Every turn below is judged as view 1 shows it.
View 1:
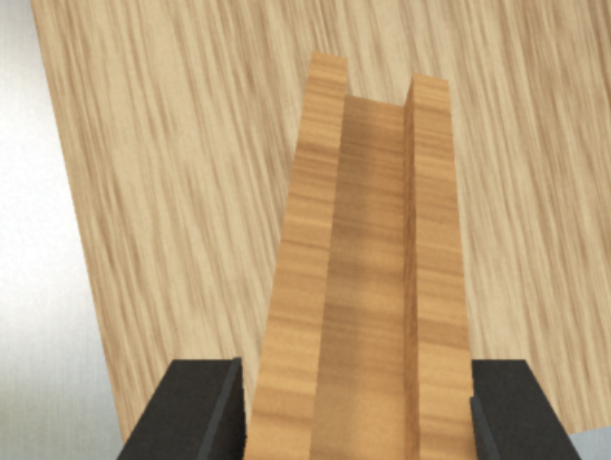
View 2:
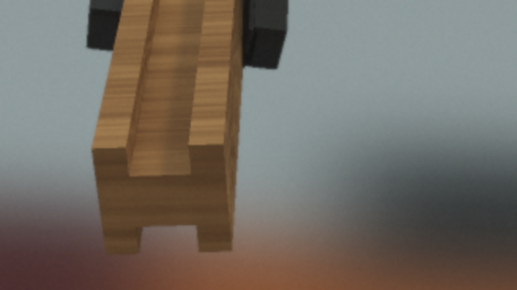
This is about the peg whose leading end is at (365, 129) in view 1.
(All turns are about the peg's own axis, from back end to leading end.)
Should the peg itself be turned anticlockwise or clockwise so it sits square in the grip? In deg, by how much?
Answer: anticlockwise, 12 degrees
